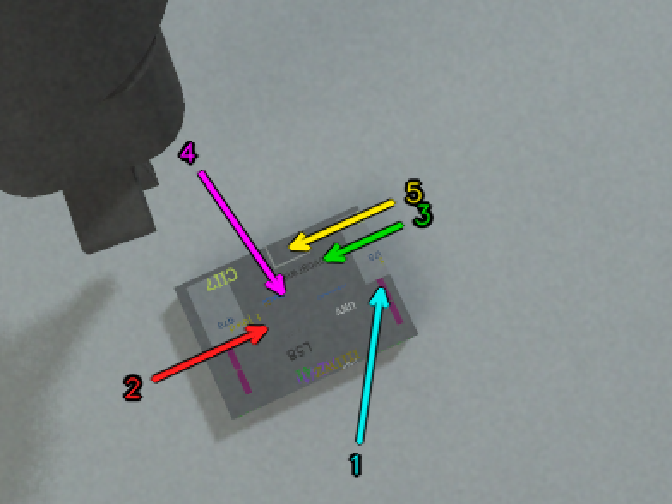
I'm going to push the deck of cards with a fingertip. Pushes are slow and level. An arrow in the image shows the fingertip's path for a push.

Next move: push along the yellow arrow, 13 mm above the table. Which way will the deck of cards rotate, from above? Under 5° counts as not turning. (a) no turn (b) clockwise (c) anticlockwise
c
